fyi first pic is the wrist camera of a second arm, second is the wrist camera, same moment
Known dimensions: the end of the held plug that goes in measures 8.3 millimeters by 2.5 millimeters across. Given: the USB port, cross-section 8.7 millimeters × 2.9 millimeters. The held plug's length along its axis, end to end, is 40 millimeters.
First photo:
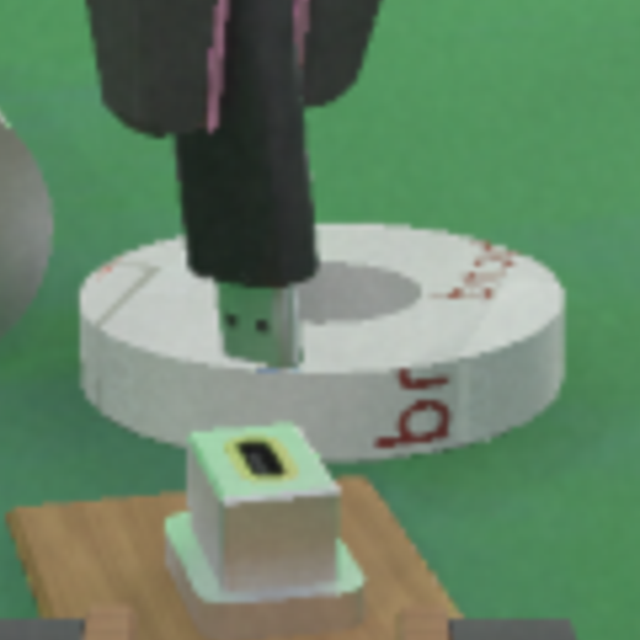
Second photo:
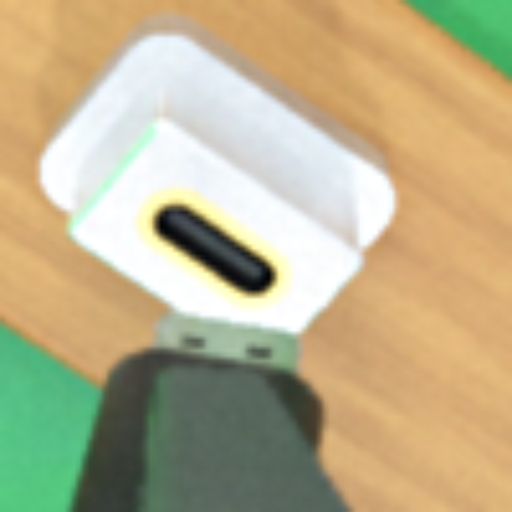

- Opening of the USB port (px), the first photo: [260, 459]
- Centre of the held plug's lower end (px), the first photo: [263, 360]
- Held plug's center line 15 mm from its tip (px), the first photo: [242, 173]
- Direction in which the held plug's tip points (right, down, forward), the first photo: [0.10, 0.94, 0.32]
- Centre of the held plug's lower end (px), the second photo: [229, 335]
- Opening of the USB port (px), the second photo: [214, 249]
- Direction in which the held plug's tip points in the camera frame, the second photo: [0.20, -0.56, 0.80]
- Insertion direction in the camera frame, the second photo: [0.10, -0.55, 0.83]
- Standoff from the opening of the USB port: 8.8 mm
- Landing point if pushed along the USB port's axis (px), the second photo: [231, 261]
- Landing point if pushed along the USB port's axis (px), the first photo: [264, 464]
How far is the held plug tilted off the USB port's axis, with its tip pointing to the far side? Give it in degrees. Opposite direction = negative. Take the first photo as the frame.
-3
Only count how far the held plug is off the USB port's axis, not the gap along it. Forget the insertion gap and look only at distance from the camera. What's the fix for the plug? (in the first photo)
Move it away from the camera.
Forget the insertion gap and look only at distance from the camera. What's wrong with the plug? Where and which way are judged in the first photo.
Too close to the camera.
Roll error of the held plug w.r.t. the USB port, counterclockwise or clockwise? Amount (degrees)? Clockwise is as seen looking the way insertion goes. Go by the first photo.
30 degrees counterclockwise
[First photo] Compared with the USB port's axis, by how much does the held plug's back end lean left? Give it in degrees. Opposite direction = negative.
5
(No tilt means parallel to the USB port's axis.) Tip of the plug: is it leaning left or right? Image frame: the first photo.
Right.
